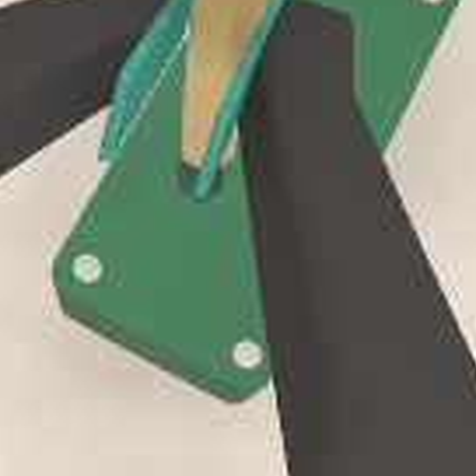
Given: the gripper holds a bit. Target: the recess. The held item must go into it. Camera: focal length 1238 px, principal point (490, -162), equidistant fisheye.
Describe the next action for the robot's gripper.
Tilt the bit's upper end 2° right, pivoting on its bottom. Turn it 2° clockwise, as seen from its upper end. Move the bit 0.7 mm right and 1.5 mm up in the image. Then guide it straight in.
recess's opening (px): (201, 177)
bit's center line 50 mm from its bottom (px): (224, 26)
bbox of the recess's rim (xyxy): [177, 152, 224, 201]
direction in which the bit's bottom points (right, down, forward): [-0.25, 0.50, 0.83]
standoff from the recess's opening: 25.0 mm
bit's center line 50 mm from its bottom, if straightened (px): (240, 27)
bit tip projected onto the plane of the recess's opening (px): (196, 185)
